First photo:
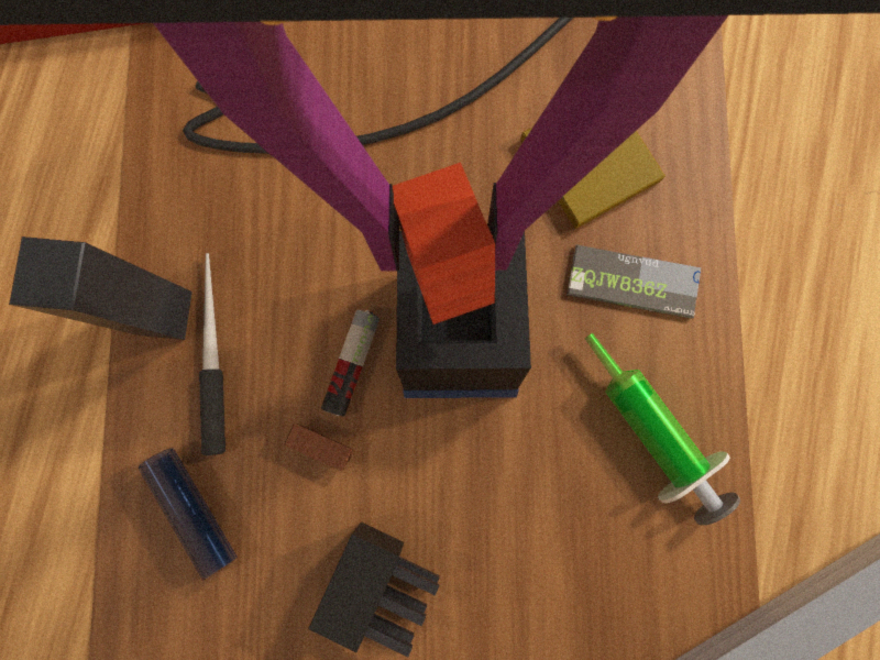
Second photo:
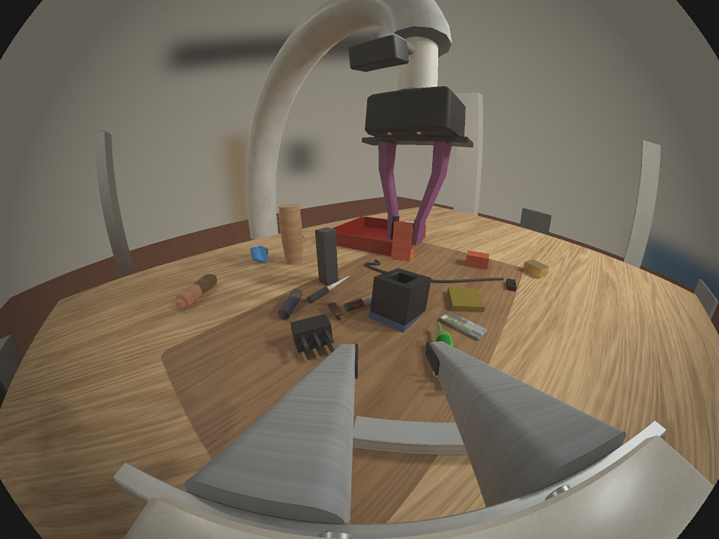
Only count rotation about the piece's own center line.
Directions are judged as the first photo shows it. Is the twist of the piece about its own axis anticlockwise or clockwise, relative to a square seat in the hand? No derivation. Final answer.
Anticlockwise

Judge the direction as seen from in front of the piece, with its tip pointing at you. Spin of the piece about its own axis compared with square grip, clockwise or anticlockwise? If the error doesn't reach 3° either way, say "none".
Clockwise
